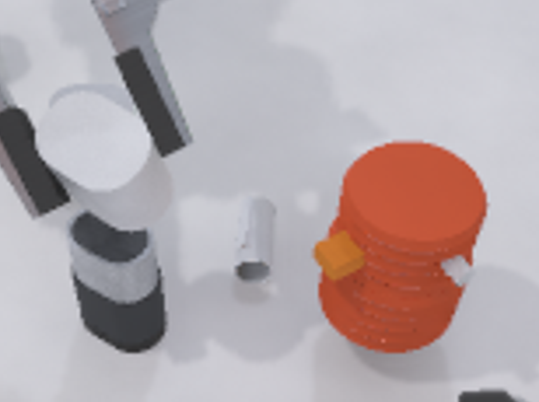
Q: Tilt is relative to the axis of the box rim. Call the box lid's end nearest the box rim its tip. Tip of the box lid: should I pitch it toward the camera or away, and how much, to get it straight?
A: Toward, 16°
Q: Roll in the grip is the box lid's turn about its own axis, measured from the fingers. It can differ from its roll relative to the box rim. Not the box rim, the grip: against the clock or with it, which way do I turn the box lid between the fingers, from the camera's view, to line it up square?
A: with
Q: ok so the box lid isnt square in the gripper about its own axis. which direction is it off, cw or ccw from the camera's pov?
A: ccw
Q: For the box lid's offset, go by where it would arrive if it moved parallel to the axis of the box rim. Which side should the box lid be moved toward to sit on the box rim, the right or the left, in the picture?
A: left
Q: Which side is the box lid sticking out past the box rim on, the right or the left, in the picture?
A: right
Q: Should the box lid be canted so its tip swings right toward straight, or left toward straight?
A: Left
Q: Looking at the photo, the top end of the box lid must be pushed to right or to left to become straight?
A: right
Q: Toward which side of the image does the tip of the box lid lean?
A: Right
